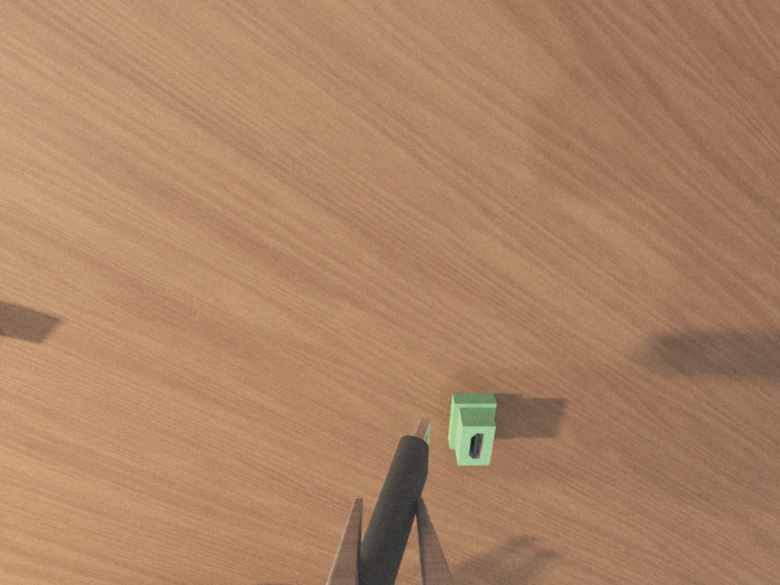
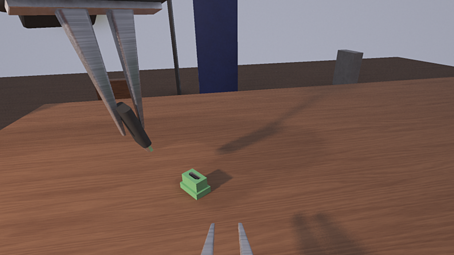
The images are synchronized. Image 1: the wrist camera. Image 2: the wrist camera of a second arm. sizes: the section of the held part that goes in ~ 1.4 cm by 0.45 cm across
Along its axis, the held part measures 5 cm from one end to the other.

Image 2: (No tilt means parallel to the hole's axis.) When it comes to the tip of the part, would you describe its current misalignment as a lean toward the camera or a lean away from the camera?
Away
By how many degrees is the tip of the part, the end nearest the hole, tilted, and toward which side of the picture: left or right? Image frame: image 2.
14° to the right
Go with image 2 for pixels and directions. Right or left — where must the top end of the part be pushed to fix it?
It must be pushed to the right.
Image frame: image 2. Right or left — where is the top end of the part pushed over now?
It is pushed over to the left.
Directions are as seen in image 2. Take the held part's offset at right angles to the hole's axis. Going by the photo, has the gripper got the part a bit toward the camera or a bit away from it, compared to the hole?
A bit away from the camera, 20.7 mm.
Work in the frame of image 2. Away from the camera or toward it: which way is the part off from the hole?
away
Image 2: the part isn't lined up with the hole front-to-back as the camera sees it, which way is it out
back, away from the camera
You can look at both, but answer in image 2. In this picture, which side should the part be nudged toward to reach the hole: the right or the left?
It should be nudged toward the right.
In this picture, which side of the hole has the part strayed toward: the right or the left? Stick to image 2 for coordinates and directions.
It has strayed toward the left.
